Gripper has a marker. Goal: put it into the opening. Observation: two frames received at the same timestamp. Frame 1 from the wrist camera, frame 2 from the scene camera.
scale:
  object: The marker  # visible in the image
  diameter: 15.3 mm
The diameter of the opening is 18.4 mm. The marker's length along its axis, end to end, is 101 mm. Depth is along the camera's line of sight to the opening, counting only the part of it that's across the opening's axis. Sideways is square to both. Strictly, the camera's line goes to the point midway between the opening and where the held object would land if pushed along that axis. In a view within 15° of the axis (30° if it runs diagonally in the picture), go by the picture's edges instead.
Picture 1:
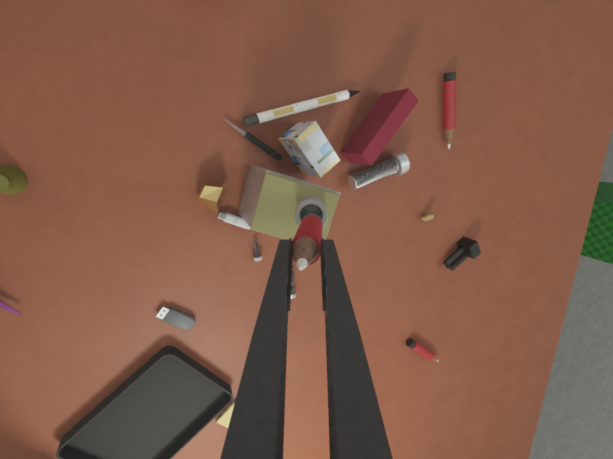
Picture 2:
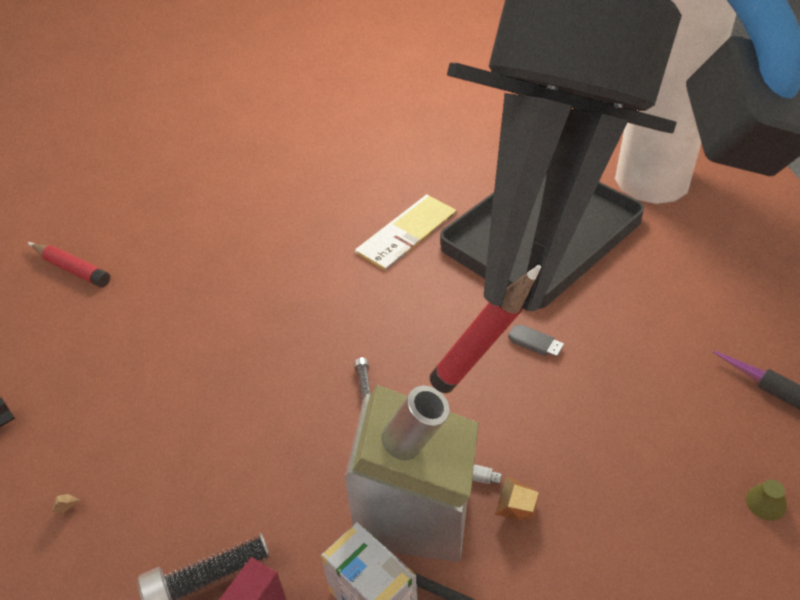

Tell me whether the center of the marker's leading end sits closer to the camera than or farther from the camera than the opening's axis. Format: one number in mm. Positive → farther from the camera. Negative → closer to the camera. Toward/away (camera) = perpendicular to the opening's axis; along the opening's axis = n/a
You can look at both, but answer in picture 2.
2.5
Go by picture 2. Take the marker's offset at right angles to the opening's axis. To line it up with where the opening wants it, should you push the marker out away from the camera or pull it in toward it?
Pull in
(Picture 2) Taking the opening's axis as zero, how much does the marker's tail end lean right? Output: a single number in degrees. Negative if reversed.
2
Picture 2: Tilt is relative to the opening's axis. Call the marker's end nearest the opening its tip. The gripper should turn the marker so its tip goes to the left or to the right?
So the tip goes to the right.
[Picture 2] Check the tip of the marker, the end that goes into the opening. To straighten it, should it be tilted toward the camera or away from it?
Away from it
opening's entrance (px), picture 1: [311, 215]
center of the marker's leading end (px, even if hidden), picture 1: [312, 223]
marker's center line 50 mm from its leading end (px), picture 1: [308, 239]
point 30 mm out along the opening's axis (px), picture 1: [311, 221]
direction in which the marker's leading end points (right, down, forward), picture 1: [0.06, -0.19, 0.98]
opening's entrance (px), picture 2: [429, 404]
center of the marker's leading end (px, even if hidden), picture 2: [441, 382]
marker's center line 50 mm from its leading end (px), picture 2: [485, 330]
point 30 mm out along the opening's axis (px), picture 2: [450, 376]
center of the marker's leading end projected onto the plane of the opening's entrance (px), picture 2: [427, 399]
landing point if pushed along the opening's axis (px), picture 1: [311, 220]
